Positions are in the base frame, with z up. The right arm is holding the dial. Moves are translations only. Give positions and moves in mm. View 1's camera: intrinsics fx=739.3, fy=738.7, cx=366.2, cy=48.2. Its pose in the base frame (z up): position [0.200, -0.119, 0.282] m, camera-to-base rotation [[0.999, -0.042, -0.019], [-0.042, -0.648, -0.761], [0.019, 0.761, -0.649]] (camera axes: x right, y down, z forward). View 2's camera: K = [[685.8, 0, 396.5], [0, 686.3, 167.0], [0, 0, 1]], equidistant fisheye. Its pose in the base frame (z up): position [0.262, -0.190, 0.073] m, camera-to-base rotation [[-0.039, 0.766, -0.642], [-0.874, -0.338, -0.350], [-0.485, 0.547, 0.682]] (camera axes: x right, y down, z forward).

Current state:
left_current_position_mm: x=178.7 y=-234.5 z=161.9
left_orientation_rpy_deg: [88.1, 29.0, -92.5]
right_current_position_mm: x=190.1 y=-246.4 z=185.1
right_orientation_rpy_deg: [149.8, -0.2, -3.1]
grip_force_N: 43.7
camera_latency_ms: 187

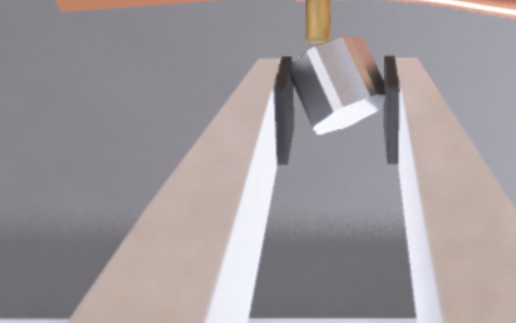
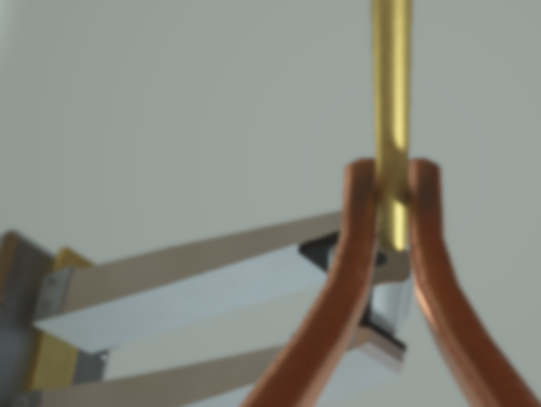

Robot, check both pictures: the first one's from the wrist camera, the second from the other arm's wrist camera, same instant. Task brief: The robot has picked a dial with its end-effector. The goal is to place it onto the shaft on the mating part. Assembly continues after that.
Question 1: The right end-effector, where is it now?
x=190.1 y=-246.4 z=185.1
